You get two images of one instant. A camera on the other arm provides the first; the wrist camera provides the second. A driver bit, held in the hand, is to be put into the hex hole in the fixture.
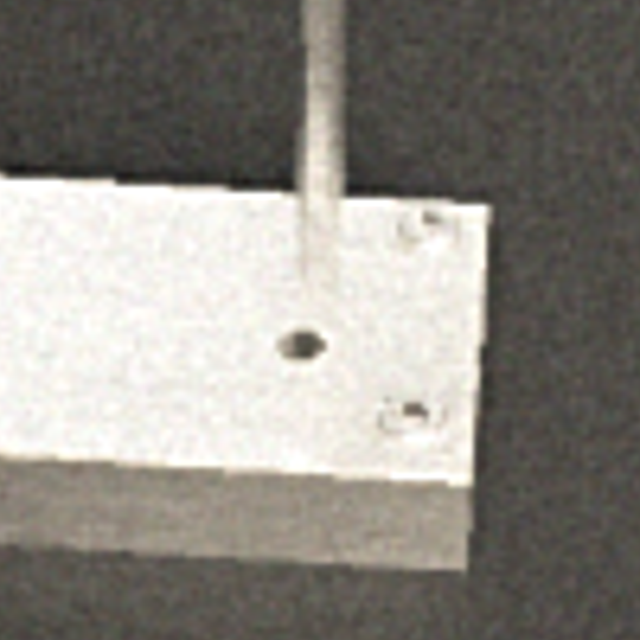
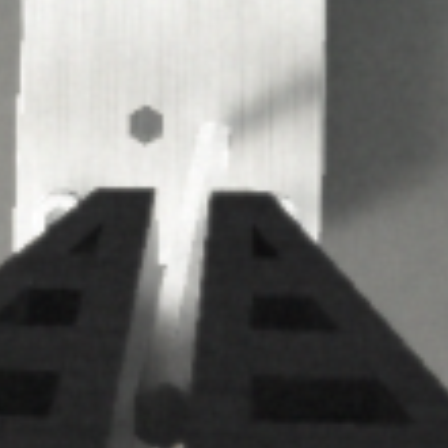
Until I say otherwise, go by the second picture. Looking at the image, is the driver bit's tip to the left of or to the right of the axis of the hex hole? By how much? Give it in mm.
right, 8 mm
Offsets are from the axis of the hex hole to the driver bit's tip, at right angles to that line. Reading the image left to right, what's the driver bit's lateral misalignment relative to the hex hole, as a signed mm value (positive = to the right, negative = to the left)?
+8 mm
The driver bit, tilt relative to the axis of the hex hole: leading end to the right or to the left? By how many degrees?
right, 0.1°
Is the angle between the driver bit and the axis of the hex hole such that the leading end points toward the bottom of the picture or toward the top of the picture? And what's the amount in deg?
0.0°
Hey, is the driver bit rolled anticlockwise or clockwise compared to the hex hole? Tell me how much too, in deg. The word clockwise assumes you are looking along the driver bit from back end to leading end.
Can't tell exactly from this view: probably between 9.0° clockwise and 20.0° anticlockwise. A closer look or another angle would help.
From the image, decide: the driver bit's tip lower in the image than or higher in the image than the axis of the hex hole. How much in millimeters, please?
lower, 1 mm
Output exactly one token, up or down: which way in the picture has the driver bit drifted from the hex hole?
down
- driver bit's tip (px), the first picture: (320, 282)
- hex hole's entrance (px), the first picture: (300, 345)
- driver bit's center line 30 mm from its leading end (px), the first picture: (319, 24)
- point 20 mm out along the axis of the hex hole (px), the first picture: (298, 176)
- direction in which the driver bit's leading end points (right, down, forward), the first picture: [-0.04, 0.77, 0.64]
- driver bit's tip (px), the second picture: (215, 135)
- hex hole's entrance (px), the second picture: (145, 125)
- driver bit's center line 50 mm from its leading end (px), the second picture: (185, 301)
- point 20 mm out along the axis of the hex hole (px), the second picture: (124, 170)
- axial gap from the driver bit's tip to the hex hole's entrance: 0 mm
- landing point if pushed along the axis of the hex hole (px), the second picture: (215, 135)
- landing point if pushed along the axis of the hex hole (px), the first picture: (320, 284)
